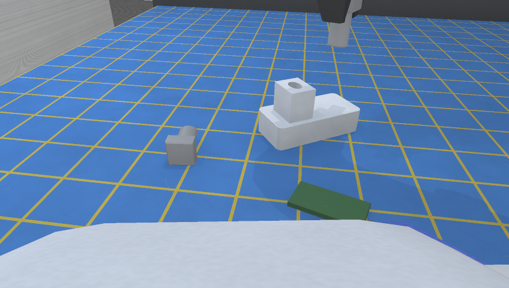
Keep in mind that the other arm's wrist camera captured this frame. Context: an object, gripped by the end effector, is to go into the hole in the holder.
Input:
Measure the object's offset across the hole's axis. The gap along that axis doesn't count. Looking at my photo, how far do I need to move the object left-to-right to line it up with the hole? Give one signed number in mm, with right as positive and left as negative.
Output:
-31.8 mm
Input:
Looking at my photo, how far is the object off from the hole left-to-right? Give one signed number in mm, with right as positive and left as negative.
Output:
+31.8 mm
